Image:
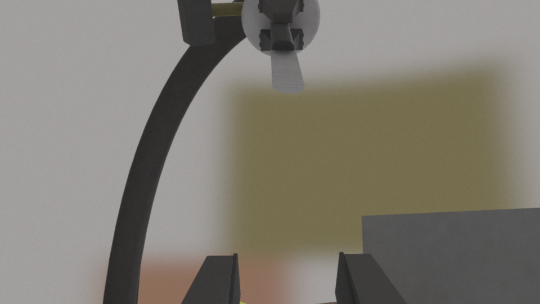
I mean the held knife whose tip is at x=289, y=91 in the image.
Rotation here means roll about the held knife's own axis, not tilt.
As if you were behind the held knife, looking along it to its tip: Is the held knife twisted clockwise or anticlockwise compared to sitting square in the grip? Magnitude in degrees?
anticlockwise, 4°
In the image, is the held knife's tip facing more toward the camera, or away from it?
toward
